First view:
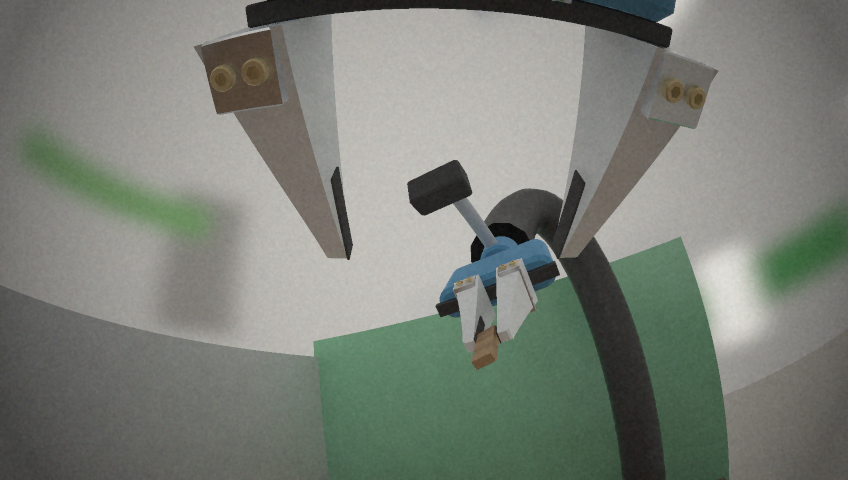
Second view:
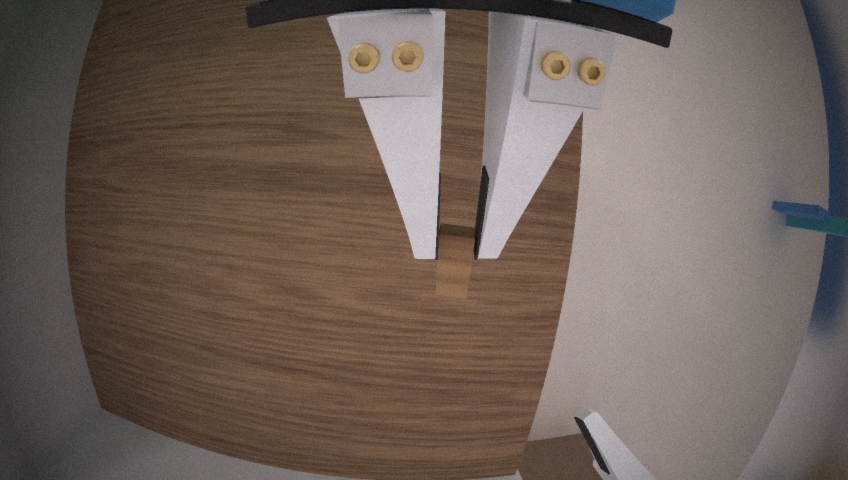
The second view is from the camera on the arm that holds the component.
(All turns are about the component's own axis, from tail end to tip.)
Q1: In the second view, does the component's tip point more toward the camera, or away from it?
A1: Away

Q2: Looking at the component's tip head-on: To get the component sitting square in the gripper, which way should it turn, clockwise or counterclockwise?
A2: Clockwise

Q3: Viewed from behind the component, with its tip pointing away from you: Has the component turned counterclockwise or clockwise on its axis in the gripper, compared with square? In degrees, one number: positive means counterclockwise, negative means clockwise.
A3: -11.1
